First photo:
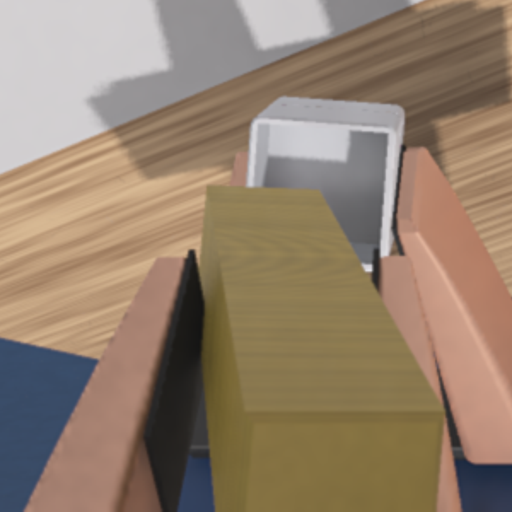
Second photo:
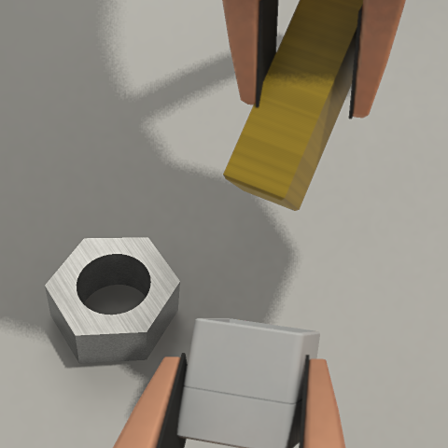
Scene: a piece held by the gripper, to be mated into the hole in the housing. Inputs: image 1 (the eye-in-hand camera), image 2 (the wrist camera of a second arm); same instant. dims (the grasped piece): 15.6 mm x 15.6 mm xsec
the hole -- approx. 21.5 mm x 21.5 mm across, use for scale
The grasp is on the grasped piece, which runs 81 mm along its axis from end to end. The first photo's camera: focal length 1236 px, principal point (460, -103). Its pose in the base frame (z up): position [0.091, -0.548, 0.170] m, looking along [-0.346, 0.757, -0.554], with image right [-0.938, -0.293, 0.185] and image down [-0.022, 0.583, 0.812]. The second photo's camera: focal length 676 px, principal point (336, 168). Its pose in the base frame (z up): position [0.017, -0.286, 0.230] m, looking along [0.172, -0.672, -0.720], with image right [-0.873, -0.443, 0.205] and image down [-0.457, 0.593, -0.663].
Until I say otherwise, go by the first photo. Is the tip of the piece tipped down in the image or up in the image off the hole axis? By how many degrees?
up, 1°
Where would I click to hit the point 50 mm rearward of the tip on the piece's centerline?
(295, 371)
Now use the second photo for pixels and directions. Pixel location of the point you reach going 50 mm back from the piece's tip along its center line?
(341, 8)
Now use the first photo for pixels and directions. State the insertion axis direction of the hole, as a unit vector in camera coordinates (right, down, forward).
[0.01, 0.03, 1.00]
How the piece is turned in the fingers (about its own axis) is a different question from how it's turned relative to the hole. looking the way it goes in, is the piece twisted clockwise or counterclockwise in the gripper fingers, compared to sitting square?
clockwise
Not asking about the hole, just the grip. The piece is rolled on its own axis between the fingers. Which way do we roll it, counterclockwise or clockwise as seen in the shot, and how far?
Counterclockwise, 6°
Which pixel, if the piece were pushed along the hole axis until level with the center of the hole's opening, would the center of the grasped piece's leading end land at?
(289, 196)
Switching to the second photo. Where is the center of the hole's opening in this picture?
(261, 325)
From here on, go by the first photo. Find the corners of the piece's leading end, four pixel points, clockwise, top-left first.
(211, 189), (312, 193), (303, 293), (201, 291)
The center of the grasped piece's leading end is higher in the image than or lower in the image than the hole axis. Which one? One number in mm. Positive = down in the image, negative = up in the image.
0.5
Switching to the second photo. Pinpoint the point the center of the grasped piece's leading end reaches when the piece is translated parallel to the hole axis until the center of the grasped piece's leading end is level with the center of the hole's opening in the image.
(241, 322)
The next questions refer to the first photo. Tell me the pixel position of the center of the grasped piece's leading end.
(257, 242)
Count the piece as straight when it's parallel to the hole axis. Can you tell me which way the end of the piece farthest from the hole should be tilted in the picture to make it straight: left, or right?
Left
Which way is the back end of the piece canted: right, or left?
It's canted right.
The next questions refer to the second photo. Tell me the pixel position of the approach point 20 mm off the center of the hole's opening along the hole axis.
(274, 237)
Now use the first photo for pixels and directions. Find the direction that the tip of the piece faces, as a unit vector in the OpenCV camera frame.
[-0.24, 0.01, 0.97]
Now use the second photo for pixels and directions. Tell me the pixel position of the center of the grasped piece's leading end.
(261, 195)
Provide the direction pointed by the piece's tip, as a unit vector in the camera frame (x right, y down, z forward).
[-0.38, 0.91, -0.15]
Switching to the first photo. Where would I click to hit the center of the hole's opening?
(318, 194)
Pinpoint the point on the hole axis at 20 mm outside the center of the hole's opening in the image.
(300, 223)
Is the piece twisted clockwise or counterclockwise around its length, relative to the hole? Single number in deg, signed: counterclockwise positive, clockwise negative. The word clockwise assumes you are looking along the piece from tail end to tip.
-1
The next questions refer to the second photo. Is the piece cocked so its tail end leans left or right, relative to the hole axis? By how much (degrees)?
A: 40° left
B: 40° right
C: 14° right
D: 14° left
C
